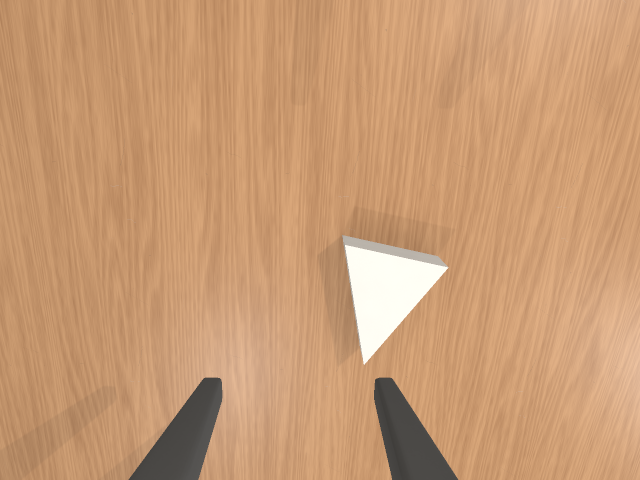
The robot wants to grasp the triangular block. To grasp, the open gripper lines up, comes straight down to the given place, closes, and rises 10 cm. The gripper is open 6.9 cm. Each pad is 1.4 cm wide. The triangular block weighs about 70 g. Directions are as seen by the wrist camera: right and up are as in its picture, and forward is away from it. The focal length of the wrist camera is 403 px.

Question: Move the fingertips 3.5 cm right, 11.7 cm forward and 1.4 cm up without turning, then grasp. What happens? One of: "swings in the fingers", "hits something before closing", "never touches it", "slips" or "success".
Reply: hits something before closing

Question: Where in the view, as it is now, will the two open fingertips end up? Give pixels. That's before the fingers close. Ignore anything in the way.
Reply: [307, 311] and [399, 312]

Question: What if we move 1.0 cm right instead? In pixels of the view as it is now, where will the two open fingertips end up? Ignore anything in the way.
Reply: [245, 388] and [397, 388]

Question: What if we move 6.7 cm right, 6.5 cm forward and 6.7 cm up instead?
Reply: [358, 239] and [469, 241]

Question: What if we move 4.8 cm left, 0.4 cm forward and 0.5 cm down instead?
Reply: [120, 395] and [270, 395]

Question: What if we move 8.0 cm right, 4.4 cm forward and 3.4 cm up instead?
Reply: [384, 299] and [505, 300]

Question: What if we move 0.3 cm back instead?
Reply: [220, 390] and [375, 390]

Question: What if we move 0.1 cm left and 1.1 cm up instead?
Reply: [220, 362] and [372, 363]

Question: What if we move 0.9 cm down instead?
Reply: [222, 409] and [374, 409]

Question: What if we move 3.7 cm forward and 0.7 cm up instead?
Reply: [238, 349] and [365, 350]
